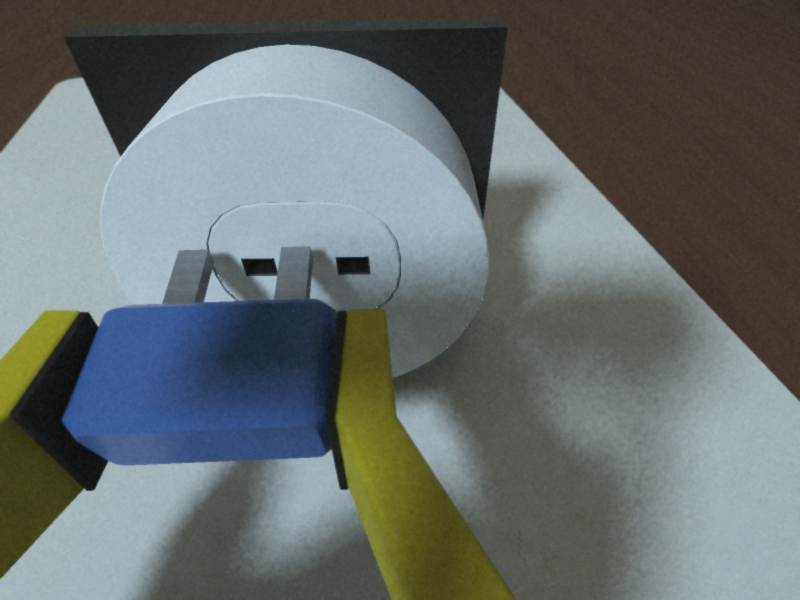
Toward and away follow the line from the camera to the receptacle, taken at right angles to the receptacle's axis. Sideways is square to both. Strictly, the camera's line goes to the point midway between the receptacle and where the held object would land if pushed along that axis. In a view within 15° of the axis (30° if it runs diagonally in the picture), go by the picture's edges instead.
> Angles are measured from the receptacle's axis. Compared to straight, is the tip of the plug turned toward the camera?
Yes
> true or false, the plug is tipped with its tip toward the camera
true
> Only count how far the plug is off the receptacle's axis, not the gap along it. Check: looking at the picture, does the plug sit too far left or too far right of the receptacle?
Too far left
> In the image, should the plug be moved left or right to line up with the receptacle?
Right
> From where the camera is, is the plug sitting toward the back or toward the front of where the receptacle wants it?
front
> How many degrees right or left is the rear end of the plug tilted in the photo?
5° right.
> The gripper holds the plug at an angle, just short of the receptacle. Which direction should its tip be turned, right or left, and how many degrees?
Right, 5 degrees
